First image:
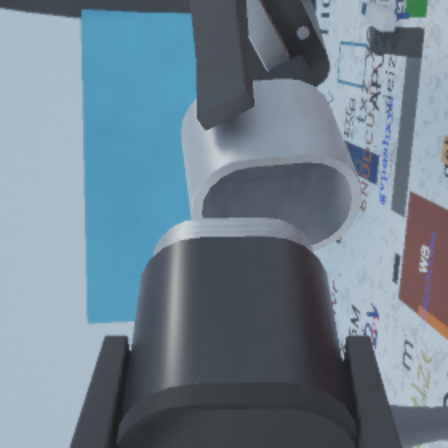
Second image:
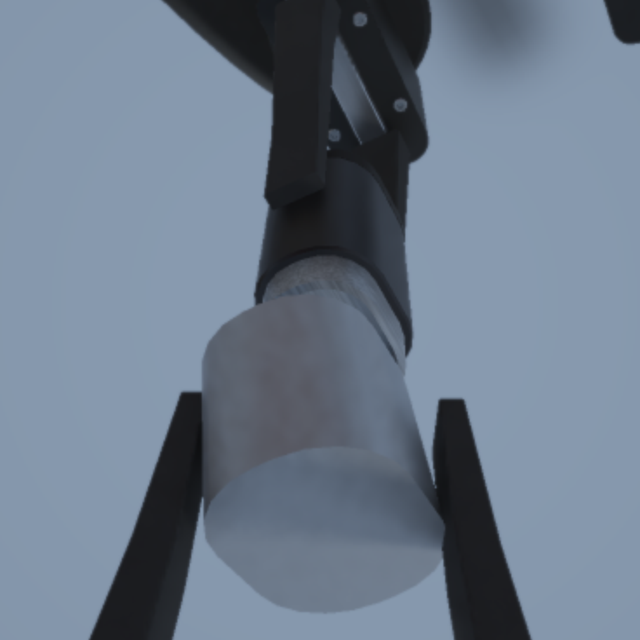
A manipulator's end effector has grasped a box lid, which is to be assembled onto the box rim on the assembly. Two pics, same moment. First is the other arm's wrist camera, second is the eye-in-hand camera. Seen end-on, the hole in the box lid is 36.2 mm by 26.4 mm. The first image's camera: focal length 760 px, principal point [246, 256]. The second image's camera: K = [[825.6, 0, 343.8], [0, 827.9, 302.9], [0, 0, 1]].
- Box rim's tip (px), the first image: [233, 265]
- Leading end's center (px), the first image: [277, 209]
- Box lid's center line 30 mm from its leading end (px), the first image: [259, 138]
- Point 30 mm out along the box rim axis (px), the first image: [232, 192]
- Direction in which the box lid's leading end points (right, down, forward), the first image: [0.13, 0.68, -0.72]
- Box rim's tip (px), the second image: [334, 349]
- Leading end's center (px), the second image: [307, 382]
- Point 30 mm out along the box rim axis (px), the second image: [331, 457]
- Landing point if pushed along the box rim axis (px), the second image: [312, 311]
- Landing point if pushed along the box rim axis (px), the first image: [283, 263]

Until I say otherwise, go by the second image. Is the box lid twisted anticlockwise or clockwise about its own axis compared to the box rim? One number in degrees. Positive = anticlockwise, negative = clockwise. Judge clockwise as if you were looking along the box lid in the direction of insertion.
-1

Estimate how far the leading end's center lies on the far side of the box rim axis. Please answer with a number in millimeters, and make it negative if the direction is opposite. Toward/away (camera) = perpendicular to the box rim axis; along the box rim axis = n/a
-9.6

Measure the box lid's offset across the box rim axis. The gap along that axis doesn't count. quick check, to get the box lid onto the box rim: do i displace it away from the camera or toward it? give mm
away from the camera, 9.6 mm

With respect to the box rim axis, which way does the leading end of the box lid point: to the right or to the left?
Left

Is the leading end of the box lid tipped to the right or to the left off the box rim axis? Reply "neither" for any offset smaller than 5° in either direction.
Left

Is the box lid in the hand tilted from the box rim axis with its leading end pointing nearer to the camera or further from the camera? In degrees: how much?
Nearer, 2°

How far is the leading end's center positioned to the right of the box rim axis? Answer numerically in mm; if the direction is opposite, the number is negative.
-4.8

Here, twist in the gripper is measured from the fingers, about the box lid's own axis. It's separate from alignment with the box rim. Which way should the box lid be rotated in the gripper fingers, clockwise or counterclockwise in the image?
Clockwise

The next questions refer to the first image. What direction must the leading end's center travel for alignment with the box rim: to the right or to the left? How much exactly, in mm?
Left, 10.7 mm

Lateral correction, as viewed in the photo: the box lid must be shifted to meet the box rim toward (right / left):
Left
